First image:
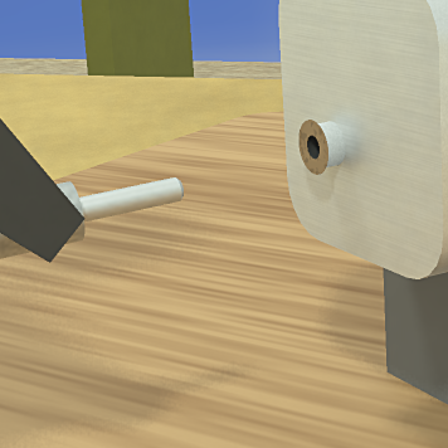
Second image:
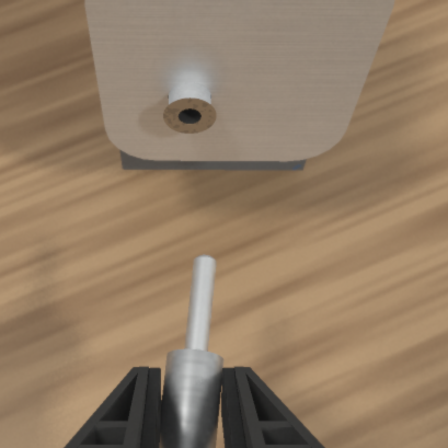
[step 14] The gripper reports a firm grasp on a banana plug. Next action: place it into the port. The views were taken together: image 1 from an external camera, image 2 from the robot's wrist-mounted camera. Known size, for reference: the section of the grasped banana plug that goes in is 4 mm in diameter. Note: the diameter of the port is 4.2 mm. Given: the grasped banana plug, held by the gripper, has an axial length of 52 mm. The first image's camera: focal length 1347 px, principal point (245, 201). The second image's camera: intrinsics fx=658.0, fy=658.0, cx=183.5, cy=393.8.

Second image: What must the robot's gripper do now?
Swing the banana plug's rear end 6 degrees to the right and 2 degrees toward the viewer, pivoting on its leading end. Move the banana plug 2.6 mm to the left and 2.0 mm toward the viewer. Then push it straight in.
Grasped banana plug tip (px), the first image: (180, 188)
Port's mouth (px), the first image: (313, 147)
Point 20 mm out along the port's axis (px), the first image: (211, 166)
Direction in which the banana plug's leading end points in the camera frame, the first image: [0.91, -0.20, 0.36]
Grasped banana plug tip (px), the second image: (205, 258)
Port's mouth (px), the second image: (189, 116)
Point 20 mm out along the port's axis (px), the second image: (190, 214)
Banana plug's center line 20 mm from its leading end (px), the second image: (194, 369)
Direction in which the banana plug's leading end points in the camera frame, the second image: [0.10, -0.97, 0.22]
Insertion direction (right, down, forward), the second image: [0.00, -0.97, 0.26]
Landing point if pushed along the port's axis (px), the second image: (204, 123)
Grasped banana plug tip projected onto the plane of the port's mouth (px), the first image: (322, 160)
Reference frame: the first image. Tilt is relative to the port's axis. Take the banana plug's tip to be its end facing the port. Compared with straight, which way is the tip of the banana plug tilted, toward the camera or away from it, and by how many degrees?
Toward the camera, 6°
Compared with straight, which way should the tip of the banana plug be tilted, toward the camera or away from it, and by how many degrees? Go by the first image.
Away from the camera, 6°
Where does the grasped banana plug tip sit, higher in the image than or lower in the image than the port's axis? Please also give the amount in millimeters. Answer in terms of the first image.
2.5 mm lower
